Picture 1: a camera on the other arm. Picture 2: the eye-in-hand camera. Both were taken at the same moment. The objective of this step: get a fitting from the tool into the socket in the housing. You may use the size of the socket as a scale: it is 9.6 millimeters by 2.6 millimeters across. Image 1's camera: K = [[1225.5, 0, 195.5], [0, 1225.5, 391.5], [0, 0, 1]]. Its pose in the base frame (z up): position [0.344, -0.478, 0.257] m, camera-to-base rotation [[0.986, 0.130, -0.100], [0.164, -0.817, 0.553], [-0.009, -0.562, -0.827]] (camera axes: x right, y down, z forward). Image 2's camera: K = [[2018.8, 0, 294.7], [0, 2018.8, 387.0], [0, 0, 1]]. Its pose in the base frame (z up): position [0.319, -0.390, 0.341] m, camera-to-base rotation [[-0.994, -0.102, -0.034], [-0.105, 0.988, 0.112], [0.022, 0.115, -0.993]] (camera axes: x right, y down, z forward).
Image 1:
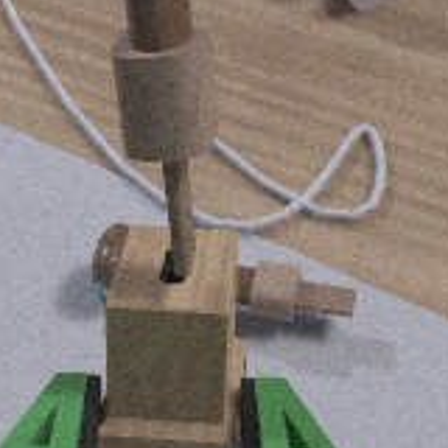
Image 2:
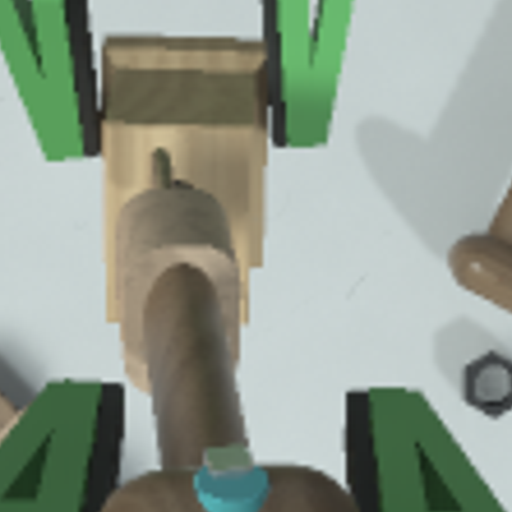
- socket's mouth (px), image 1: (175, 264)
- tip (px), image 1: (185, 261)
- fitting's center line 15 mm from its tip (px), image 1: (172, 138)
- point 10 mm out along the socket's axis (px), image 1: (176, 190)
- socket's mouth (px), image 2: (178, 228)
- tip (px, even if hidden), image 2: (159, 188)
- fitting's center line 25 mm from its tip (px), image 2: (180, 316)
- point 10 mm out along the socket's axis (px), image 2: (174, 272)
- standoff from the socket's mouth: 4 mm
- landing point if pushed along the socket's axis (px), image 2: (160, 174)
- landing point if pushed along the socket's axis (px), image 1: (185, 288)

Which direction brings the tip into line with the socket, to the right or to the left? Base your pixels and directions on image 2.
right

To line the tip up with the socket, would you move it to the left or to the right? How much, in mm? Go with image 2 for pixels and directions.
2 mm right

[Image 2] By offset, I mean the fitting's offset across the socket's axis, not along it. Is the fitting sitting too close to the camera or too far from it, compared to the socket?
Too close

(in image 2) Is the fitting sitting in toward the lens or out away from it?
in

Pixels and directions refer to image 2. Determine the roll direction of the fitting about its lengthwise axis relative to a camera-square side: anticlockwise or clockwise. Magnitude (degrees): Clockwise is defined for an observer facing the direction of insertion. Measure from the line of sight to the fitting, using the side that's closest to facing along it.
9° clockwise

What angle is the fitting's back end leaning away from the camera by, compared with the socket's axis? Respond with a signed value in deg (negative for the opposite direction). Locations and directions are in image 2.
2

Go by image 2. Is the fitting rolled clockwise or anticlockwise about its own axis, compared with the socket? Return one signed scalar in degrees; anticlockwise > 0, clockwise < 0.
0

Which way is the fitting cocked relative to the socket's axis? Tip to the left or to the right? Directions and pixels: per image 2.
left
